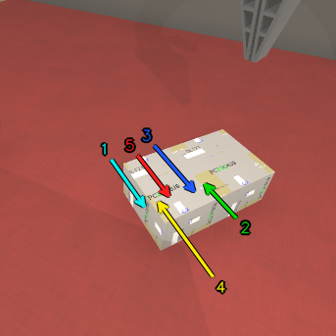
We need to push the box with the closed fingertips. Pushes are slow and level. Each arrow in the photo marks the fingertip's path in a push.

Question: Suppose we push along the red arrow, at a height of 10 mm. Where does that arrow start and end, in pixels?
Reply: From [138, 156] to [168, 195]

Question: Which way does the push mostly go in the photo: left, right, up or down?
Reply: down

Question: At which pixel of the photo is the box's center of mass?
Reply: [195, 182]

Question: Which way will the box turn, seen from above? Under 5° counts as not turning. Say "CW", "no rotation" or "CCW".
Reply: CCW
